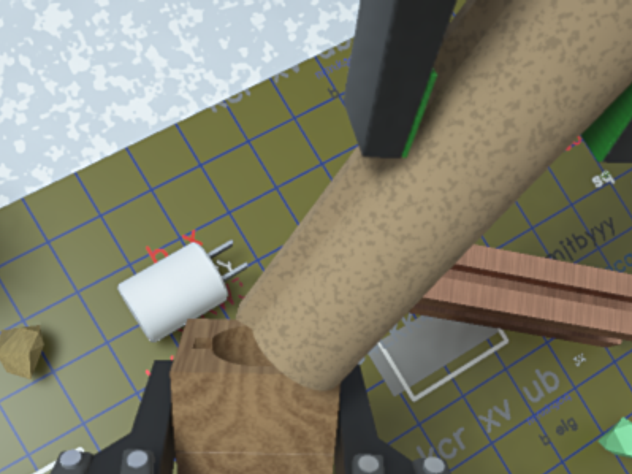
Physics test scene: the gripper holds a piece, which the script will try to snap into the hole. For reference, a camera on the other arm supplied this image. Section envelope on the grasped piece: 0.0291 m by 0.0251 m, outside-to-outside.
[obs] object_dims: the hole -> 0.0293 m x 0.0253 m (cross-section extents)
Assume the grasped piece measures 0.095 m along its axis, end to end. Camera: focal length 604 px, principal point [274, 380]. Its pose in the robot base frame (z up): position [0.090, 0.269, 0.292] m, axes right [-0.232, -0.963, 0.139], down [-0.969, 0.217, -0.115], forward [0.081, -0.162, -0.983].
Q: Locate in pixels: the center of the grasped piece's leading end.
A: [297, 348]
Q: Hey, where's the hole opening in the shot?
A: [257, 344]
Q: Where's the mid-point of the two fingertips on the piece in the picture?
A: [489, 131]
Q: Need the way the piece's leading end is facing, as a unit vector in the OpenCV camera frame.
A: [-0.55, 0.63, 0.54]
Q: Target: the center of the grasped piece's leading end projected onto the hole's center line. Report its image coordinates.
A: [257, 319]
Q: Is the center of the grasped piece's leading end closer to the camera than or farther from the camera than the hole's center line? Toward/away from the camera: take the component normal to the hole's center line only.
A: Closer
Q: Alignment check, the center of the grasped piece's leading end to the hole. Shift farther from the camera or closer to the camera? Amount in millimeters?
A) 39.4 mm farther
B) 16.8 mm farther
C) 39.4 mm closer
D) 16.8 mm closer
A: B
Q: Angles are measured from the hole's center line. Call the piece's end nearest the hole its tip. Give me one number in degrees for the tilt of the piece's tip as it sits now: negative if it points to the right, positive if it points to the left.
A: +32.5°
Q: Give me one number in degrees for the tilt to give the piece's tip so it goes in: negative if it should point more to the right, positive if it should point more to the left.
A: -32.5°
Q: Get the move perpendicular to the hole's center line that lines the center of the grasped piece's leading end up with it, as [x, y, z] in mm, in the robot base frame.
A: [11.5, 5.1, -14.9]
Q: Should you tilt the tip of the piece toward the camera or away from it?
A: toward
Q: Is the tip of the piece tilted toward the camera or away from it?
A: away
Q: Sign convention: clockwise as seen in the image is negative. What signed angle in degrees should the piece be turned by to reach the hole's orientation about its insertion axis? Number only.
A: 2.8
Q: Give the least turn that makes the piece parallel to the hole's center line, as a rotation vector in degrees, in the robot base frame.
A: [-15, 18, 25]
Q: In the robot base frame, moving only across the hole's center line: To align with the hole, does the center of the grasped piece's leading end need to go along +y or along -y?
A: +y
